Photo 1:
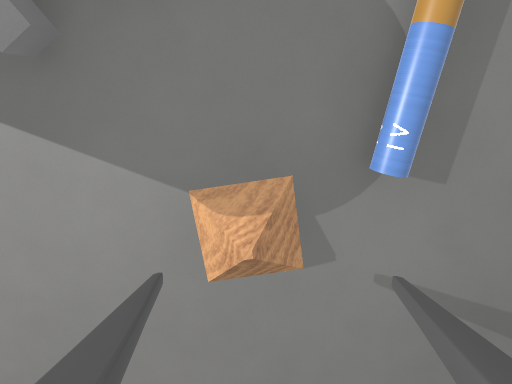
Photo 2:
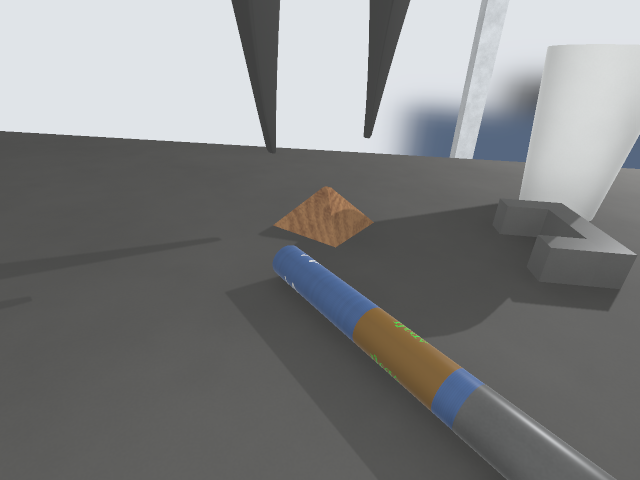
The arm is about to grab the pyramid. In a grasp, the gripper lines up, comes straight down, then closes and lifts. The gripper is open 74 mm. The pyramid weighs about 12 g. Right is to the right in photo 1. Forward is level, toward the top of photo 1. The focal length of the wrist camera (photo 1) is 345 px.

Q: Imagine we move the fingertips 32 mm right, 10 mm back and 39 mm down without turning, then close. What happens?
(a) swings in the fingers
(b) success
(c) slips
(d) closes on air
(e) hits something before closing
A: e
